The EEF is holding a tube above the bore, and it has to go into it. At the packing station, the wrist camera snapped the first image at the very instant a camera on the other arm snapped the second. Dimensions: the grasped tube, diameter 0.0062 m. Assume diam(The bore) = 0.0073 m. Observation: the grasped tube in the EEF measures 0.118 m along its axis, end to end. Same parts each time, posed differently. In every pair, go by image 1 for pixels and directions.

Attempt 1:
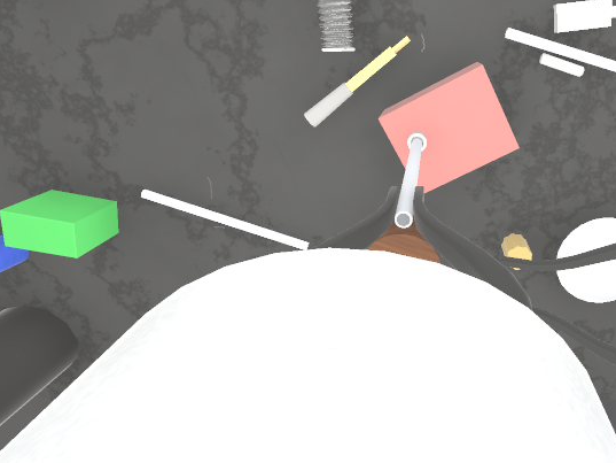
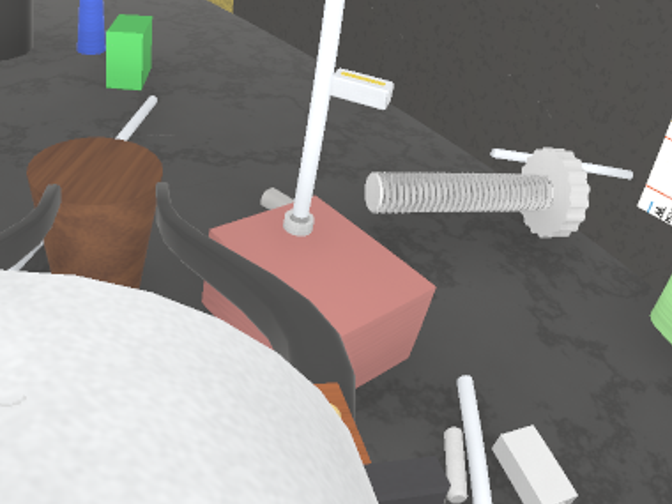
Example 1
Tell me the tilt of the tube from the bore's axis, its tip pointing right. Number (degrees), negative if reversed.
0
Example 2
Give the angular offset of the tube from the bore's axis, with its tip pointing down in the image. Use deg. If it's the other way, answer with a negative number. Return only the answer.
0
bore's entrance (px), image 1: (417, 143)

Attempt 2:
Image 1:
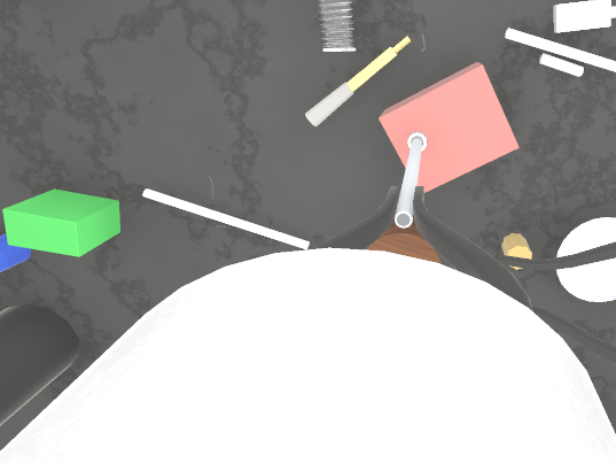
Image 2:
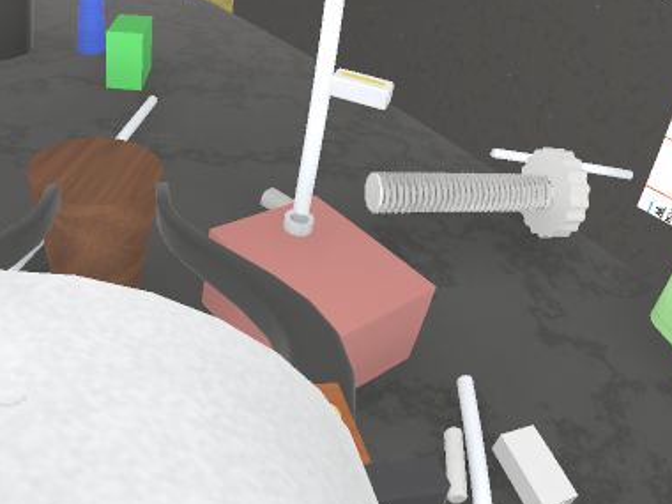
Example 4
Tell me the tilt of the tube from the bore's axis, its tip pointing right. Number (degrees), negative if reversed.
0
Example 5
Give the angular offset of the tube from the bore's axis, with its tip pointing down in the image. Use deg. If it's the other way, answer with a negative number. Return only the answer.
0
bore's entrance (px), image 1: (417, 142)
